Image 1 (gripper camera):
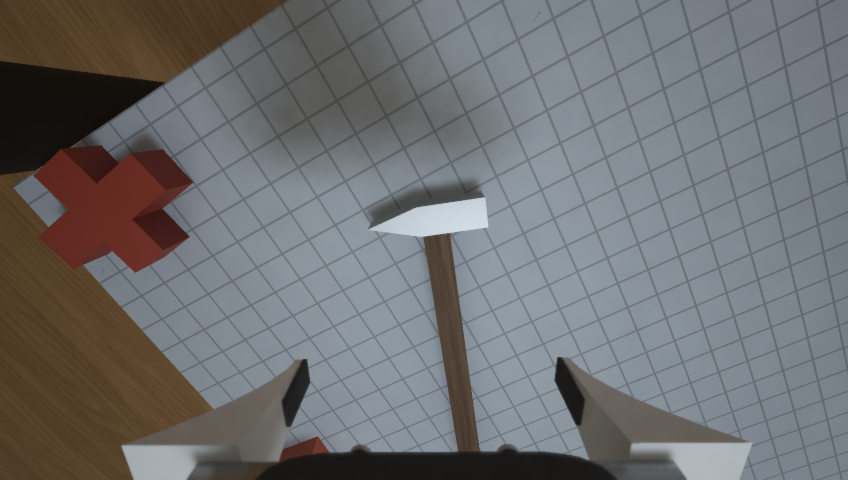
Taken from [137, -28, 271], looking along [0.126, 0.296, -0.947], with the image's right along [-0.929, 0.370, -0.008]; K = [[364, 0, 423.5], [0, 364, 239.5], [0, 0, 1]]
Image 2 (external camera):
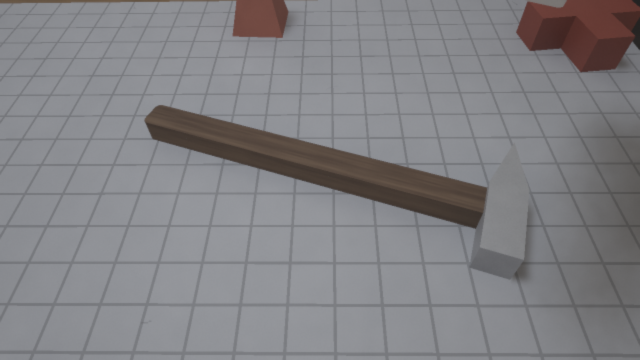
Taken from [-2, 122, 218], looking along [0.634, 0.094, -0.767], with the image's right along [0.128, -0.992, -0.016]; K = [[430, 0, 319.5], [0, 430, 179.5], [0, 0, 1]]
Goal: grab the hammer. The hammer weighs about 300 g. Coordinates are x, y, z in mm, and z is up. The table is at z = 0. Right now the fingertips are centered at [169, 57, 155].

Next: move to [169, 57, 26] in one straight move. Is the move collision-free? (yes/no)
yes

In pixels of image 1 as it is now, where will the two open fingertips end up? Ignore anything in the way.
[364, 252] and [495, 250]
